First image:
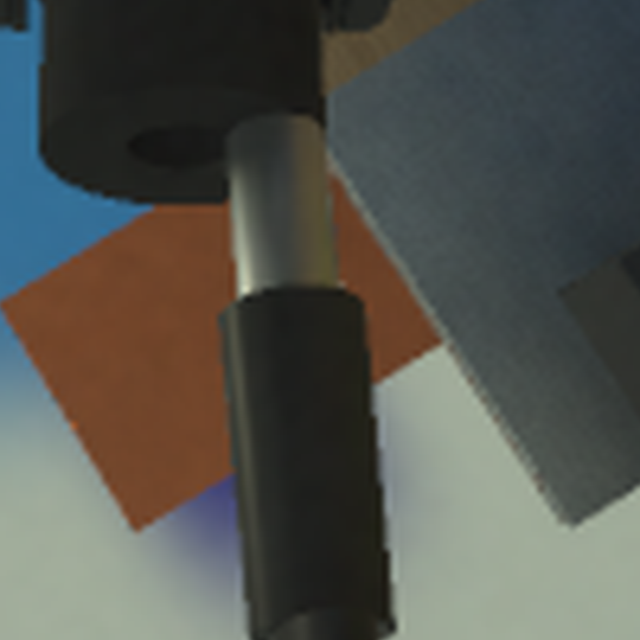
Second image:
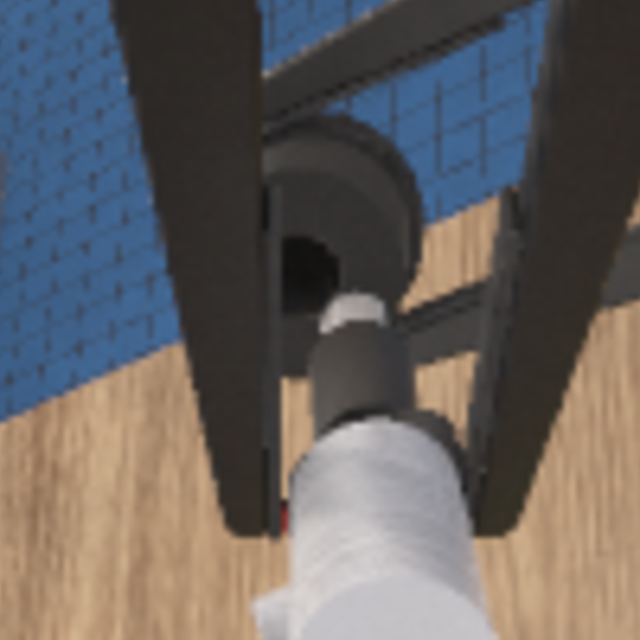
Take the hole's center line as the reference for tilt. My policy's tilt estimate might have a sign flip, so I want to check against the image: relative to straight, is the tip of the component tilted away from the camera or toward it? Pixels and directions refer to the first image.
The tip is tilted away from the camera.
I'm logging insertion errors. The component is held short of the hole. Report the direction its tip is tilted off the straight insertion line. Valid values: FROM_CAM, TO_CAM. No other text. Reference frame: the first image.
FROM_CAM
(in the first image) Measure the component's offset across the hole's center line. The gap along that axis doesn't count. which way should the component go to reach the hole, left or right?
left
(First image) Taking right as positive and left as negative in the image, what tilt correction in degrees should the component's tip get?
2°
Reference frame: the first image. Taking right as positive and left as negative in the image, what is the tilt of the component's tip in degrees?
-2°
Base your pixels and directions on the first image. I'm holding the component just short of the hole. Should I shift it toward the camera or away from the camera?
I should shift it away from the camera.
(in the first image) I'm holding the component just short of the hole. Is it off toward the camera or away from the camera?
It's off toward the camera.
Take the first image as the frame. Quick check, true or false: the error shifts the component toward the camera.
True
